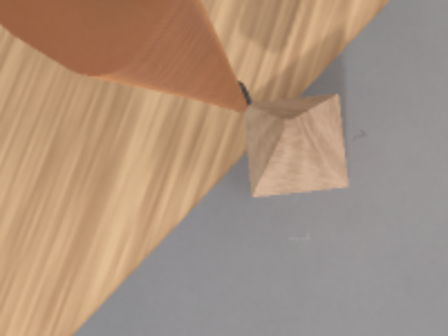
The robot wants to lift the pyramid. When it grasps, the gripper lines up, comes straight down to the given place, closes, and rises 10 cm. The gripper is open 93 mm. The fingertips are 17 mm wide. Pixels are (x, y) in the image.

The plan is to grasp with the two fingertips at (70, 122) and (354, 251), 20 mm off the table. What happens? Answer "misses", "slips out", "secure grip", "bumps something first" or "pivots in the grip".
misses
